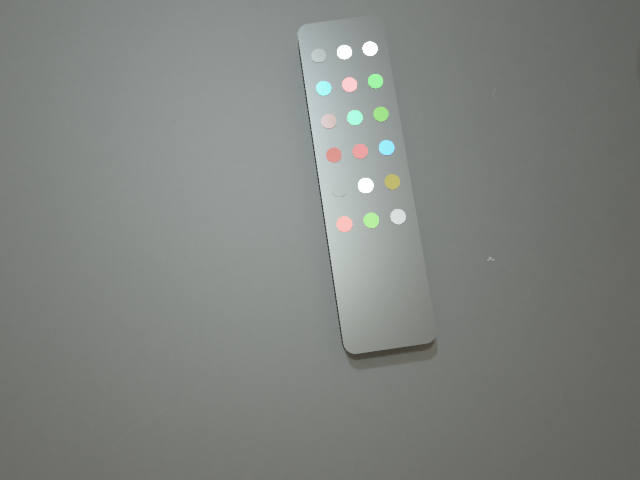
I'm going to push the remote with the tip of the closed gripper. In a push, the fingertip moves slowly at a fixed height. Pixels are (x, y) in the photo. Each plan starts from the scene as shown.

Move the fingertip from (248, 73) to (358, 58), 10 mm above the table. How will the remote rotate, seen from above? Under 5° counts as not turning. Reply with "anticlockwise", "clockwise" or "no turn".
clockwise

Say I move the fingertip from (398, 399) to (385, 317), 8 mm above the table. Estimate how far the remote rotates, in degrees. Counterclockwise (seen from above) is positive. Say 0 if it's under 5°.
0

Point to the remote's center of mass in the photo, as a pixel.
(363, 181)
